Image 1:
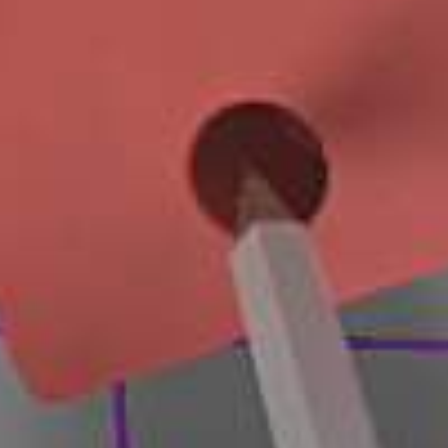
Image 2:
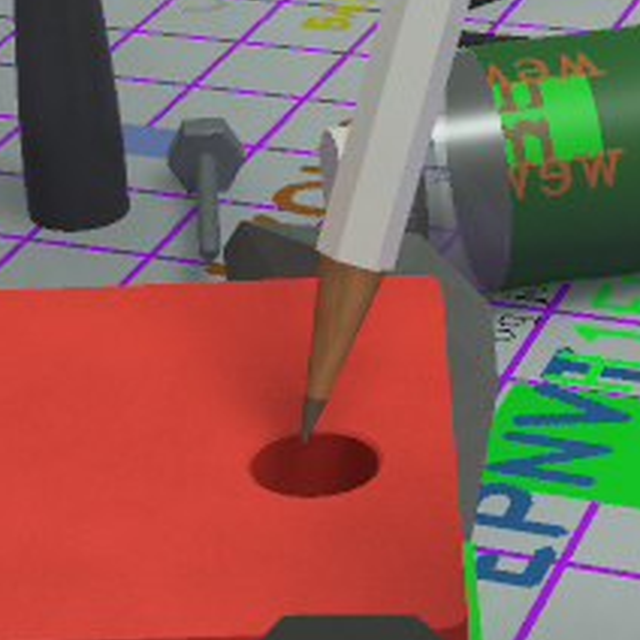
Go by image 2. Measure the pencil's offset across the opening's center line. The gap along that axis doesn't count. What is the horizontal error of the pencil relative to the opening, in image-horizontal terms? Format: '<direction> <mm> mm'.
left 1.1 mm

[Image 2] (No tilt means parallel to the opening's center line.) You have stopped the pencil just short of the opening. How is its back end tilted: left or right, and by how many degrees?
Right, 18°

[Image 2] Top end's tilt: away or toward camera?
away

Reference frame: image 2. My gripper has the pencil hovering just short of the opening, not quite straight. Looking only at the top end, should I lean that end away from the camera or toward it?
Toward the camera.

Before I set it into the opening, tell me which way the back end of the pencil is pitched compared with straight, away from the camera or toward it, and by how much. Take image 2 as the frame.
Away from the camera by 16°
